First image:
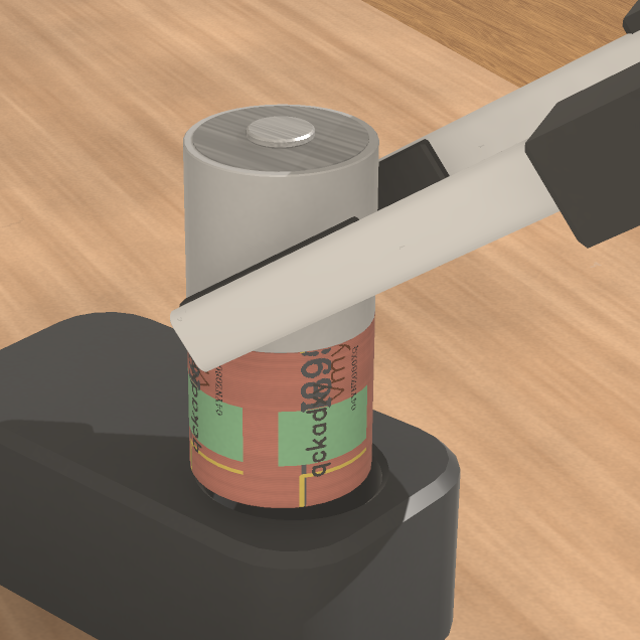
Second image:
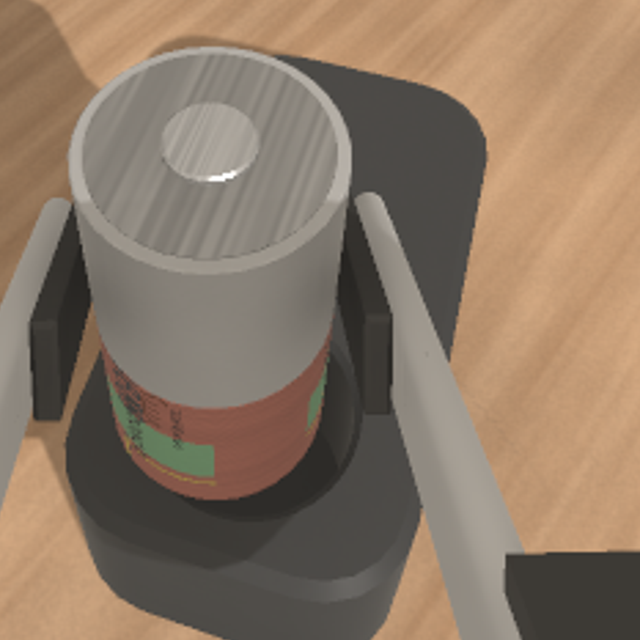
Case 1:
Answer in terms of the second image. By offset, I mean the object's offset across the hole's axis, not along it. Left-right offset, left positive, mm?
4.0 mm

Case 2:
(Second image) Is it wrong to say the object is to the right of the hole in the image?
Yes
